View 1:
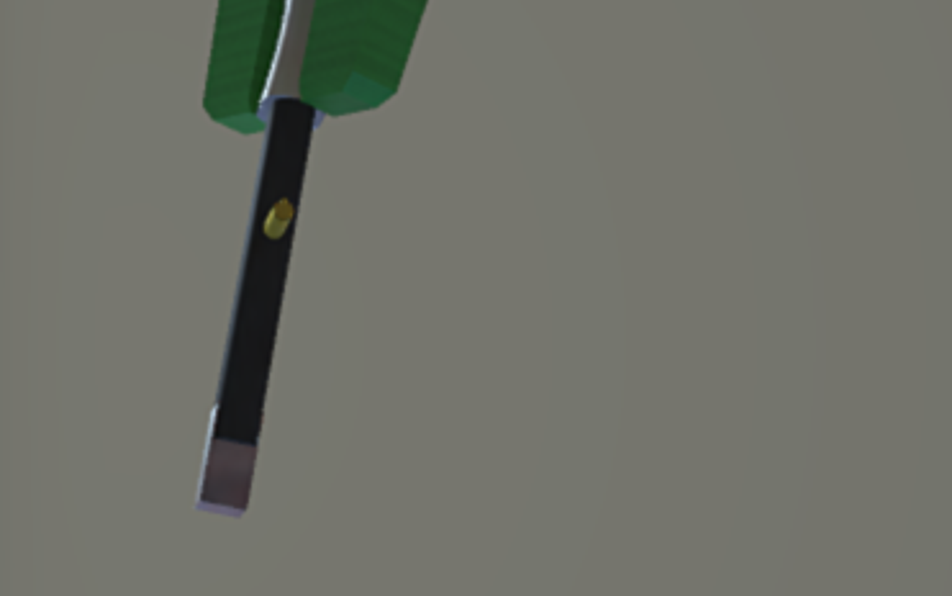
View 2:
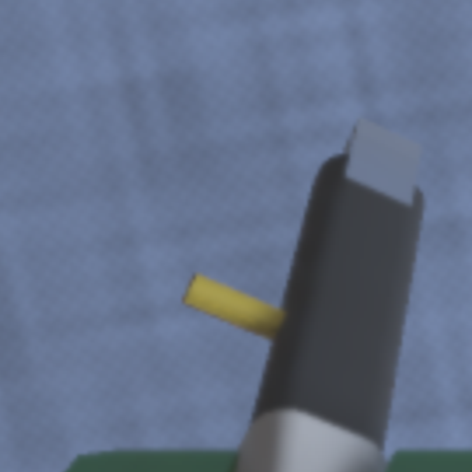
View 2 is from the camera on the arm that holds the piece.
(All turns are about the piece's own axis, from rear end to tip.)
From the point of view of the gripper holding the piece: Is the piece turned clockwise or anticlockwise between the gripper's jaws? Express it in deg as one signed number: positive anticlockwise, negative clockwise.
-30

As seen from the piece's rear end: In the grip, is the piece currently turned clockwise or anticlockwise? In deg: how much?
30 degrees clockwise
